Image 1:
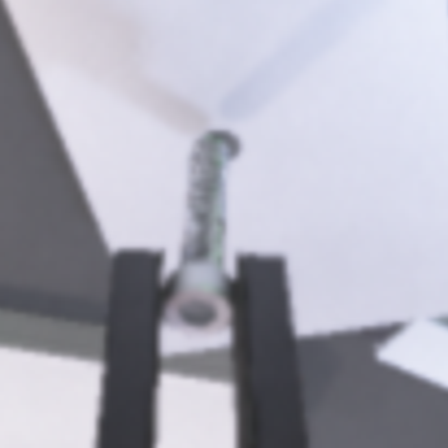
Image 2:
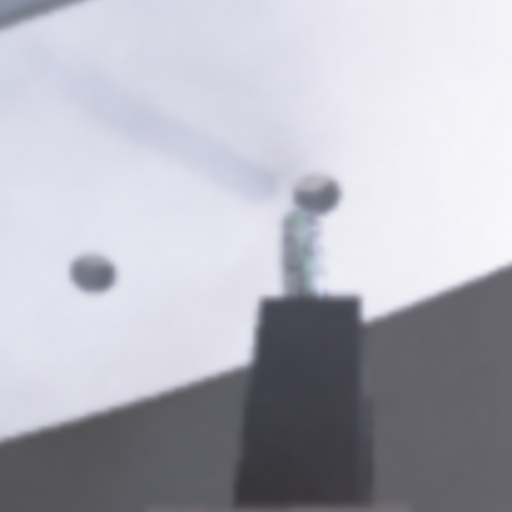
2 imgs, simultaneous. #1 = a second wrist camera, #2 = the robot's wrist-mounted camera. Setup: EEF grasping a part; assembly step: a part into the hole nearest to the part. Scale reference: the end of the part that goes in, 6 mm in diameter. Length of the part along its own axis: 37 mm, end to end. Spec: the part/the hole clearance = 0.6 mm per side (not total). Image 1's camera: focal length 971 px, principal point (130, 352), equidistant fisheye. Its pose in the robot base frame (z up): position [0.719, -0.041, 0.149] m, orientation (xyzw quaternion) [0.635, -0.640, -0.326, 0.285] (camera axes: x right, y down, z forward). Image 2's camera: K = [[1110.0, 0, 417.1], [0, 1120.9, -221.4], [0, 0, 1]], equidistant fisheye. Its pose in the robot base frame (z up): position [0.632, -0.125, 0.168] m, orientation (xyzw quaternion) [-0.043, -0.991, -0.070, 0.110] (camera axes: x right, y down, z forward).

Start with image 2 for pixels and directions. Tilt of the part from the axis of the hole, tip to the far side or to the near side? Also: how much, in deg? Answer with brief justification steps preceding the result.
Tip at (301, 225)
10 mm back along its center line: (303, 267)
If it were straight, that would be at (311, 263)
The difference has a component of 2.1 px to the far side
At about 6.35 px/mm, that's 2.1 / 6.35 = 0.3 mm
Its back end leans asin(0.3 / 10) = 2° that way, so its tip points to the near side
Answer: near side, 2°

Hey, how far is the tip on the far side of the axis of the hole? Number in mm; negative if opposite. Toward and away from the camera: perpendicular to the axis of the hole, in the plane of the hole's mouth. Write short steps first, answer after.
Image 2: tip at (301, 225), hole at (317, 195)
Image 1: tip at (209, 151), hole at (218, 146)
Let g be the gap along the axis, d the offset away from image 2's camera, and s the offset to the right in image 2
s ≈ -3.2 mm
In image 2 it looks 3.5 mm out along the axis: 0.49 g + 0.87 d + 0.02 s = 3.5
In image 1 it looks 0.7 mm out along the axis: 0.63 g + 0.06 d + 0.77 s = 0.7
Solving: g = 4.9 mm, d = 1.3 mm
Answer: 1.3

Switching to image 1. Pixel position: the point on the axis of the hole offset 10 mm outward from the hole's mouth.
(220, 188)

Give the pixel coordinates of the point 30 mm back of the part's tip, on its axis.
(200, 276)

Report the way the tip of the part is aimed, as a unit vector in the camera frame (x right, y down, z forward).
[0.10, -0.70, 0.71]

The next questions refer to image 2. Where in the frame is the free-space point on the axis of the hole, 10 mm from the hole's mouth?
(327, 230)

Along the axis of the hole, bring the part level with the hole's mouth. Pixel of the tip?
(297, 208)

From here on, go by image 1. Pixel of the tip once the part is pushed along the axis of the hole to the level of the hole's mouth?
(208, 131)
